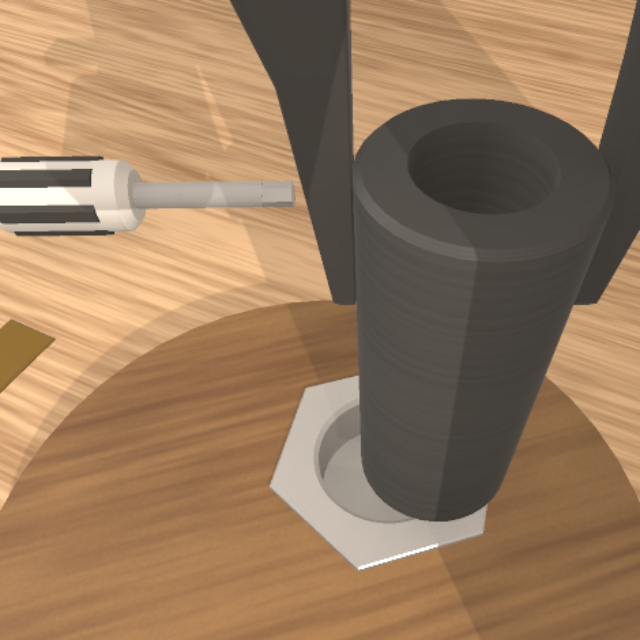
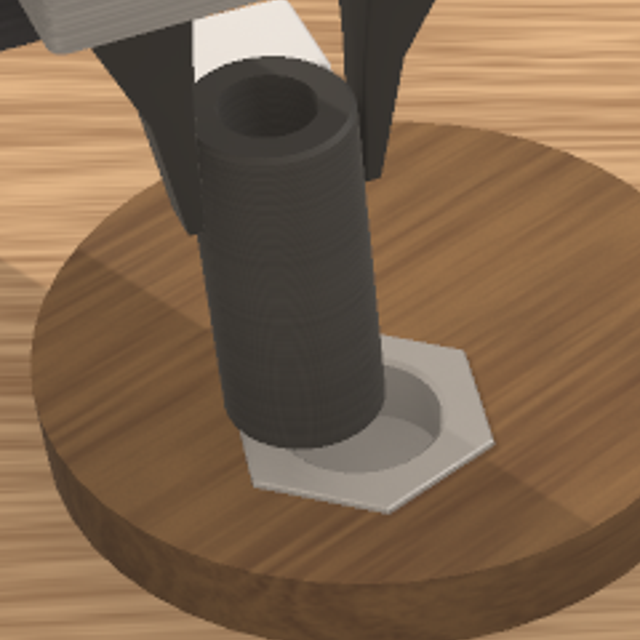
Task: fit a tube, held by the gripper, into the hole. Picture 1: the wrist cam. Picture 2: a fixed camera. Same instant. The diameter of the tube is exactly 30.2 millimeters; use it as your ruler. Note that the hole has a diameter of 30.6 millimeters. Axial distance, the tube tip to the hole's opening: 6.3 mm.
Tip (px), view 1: (433, 453)
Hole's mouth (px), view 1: (387, 453)
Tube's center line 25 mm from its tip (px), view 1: (445, 383)
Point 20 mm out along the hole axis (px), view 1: (389, 403)
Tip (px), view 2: (305, 394)
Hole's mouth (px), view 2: (361, 413)
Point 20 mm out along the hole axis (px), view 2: (352, 335)
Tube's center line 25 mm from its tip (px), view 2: (292, 294)
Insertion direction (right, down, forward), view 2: [-0.07, 0.66, 0.75]
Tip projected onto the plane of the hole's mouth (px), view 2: (308, 418)
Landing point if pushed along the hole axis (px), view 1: (431, 467)

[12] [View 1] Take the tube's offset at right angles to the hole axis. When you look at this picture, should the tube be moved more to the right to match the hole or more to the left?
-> left

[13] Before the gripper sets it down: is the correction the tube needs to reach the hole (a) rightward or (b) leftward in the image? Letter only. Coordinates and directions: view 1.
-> b

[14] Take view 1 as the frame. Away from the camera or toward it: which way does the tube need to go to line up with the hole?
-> away

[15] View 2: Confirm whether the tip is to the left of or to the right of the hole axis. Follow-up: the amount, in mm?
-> 10.0 mm left
